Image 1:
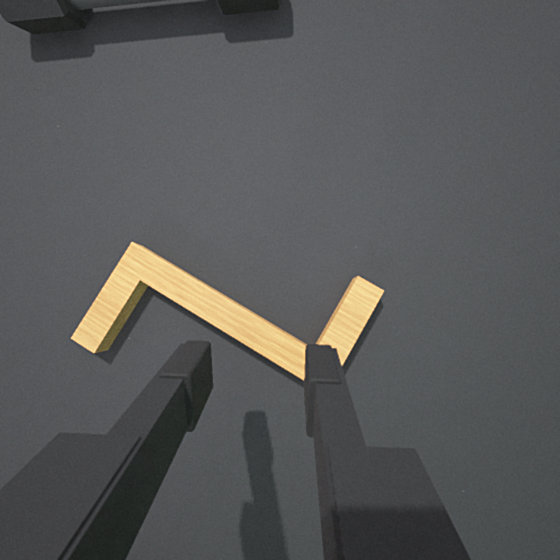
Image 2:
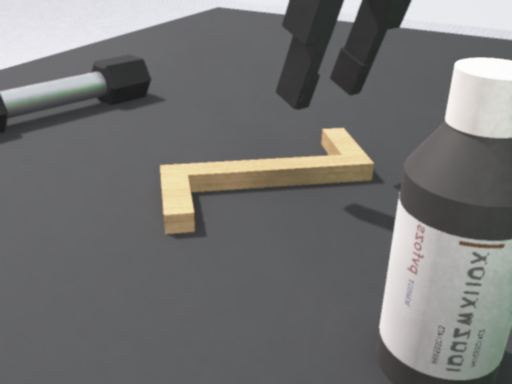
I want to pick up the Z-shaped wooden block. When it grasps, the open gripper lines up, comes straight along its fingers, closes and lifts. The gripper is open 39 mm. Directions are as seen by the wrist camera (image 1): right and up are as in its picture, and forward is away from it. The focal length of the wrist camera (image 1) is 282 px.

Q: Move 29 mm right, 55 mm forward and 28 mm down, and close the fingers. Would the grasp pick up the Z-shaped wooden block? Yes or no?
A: No

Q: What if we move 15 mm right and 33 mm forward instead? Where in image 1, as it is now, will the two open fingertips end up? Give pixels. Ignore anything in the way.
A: [254, 346] and [327, 348]

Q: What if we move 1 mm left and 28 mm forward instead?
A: [223, 349] and [297, 351]

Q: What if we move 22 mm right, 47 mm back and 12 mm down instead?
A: [255, 465] and [409, 472]
